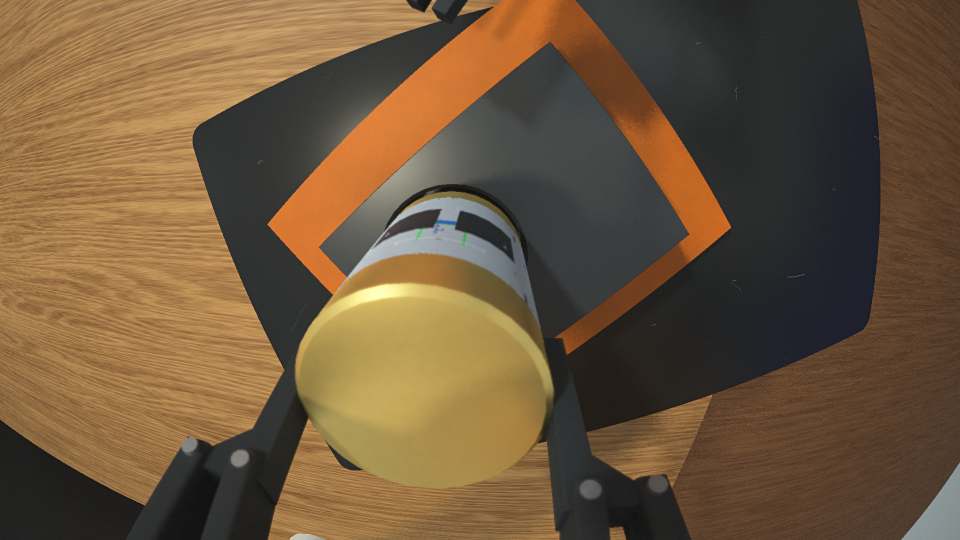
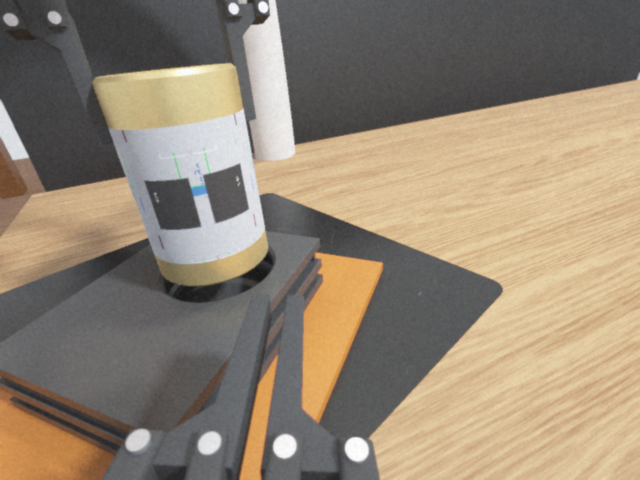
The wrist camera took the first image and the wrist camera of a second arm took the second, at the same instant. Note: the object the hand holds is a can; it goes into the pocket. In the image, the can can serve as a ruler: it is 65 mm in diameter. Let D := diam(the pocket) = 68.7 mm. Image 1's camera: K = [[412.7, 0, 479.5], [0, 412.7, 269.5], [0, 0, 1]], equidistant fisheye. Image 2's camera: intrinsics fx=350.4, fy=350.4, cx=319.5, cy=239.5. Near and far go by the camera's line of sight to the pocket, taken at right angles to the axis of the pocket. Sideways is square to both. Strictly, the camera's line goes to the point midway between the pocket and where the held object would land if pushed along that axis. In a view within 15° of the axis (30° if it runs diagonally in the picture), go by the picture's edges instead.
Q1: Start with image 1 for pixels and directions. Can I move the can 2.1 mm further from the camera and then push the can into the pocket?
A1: Yes. It's already straight, so go ahead.
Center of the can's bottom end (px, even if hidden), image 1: [452, 259]
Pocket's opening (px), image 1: [453, 258]
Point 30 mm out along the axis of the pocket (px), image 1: [447, 281]
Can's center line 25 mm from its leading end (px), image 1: [447, 280]
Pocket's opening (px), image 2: [219, 265]
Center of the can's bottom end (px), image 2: [216, 256]
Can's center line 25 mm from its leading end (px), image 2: [206, 220]
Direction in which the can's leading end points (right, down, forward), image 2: [0.08, 0.87, 0.48]
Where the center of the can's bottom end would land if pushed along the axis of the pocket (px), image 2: [219, 267]
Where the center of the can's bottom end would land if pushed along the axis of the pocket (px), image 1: [454, 254]
